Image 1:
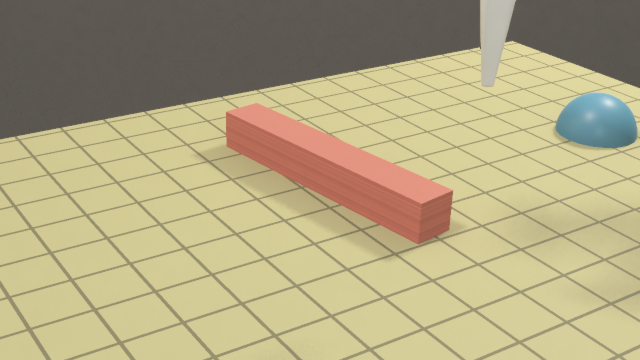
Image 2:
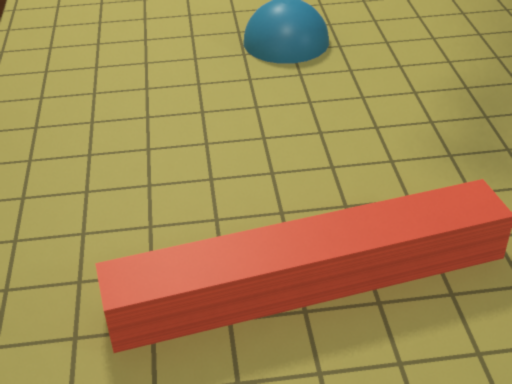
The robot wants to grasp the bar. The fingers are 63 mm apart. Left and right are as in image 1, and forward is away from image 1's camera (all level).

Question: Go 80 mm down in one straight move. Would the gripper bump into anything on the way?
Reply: No
